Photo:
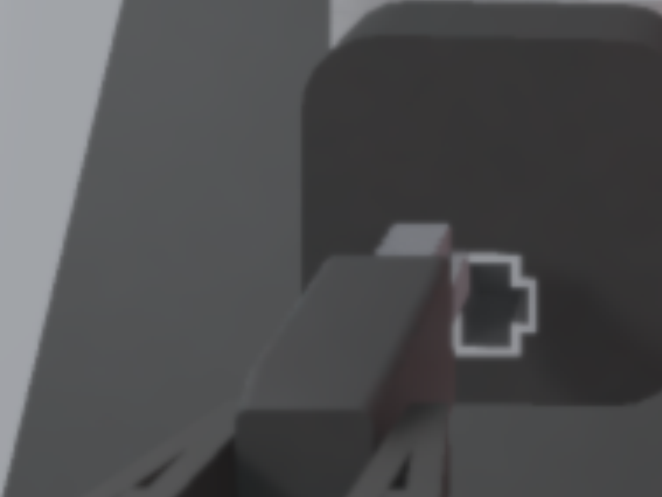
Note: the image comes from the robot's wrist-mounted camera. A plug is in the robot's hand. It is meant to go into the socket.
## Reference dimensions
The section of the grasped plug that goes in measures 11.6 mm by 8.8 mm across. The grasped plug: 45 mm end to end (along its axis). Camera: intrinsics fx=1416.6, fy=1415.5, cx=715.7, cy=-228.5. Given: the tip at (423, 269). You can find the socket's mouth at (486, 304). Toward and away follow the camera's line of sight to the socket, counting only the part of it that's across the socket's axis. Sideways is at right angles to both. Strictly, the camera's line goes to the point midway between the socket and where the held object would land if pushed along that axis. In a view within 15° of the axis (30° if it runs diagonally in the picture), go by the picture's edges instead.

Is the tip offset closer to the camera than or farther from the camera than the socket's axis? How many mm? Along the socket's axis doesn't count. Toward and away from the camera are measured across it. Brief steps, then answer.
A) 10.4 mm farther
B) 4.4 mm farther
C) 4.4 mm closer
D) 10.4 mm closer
Tip at (423, 269), socket at (486, 304)
Gap along the axis ≈ 17.4 mm
Pushed straight in, it lands at (450, 210)
Its miss has a component of 75.4 px closer to the camera
Scale that way ≈ 7.24 px/mm
Offset = 75.4 / 7.24 = 10.4 mm
Answer: D
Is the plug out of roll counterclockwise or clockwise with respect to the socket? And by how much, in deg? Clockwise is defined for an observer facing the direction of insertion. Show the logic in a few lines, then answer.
Across its tip, its midline runs from (387, 269) to (460, 269)
Matched to the socket, that would run from (387, 268) to (460, 271)
So it's rolled about 2° counterclockwise
Answer: 2° counterclockwise
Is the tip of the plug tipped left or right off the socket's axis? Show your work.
Tip at (423, 269)
30 mm back along its center line: (352, 403)
If it were straight, that would be at (361, 406)
The difference has a component of 9.0 px left
At about 10.14 px/mm, that's 9.0 / 10.14 = 0.9 mm
Its tail end leans asin(0.9 / 30) = 2° that way, so its tip points right
Answer: right
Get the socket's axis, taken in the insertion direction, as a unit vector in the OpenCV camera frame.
[0.00, -0.10, 1.00]
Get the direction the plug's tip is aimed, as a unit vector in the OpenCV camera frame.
[0.03, -0.09, 1.00]
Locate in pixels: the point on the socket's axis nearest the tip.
(462, 372)
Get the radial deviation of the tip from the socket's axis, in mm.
13.7
